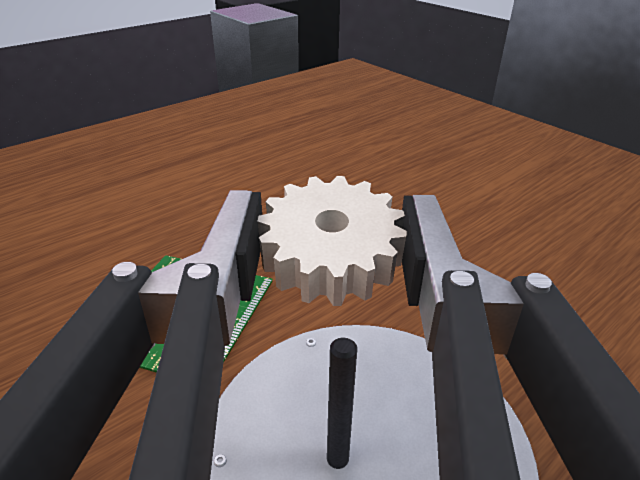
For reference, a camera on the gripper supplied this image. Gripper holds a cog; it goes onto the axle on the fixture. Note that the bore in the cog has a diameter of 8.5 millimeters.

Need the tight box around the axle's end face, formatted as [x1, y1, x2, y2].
[333, 337, 353, 352]
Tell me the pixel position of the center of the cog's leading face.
x=331, y=250
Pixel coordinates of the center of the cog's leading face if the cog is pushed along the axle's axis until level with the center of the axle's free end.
x=329, y=331
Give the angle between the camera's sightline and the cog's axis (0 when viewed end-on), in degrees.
45
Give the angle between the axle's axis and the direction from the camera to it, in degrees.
42
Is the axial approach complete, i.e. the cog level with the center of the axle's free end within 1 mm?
No
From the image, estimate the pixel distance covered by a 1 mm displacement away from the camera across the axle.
2.6
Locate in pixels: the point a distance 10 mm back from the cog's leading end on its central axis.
x=331, y=222
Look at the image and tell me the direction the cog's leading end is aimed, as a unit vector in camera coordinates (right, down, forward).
[0.00, 0.72, 0.70]
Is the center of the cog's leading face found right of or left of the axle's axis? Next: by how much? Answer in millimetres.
4.6 mm left
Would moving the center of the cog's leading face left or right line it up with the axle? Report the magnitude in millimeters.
4.6 mm right
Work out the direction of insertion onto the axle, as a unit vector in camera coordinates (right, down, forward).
[-0.01, 0.81, 0.59]
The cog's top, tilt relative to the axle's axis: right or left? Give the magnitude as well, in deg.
0 degrees
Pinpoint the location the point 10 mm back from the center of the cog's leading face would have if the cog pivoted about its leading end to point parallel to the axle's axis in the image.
x=332, y=219
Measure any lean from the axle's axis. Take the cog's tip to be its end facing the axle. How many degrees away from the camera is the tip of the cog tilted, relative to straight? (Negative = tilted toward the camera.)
8°
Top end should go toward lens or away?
away
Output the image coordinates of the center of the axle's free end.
x=343, y=345
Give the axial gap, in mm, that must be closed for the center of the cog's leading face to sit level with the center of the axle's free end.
30.9 mm
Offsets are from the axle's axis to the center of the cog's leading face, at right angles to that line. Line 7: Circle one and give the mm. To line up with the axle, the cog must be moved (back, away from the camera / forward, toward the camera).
Forward, toward the camera, 5.1 mm
